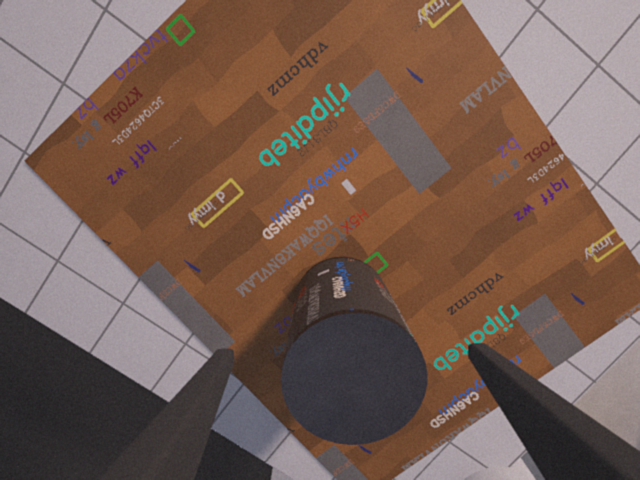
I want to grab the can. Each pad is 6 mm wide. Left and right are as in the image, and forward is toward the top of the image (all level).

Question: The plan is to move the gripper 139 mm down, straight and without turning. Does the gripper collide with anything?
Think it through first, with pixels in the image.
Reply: Path of the gripper's tip: (350, 352) to (334, 257)
Height above the table: 153 mm to 15 mm
After 119 mm, the body of the gripper hits the can at (359, 313).
Answer: Yes

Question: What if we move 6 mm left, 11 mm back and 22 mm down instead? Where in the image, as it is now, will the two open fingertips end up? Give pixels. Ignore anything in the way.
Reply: (233, 351) and (431, 347)

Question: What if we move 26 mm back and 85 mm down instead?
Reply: (268, 321) and (407, 318)

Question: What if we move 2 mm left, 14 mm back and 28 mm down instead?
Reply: (245, 351) and (434, 347)

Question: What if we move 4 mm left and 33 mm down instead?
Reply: (241, 317) and (428, 313)
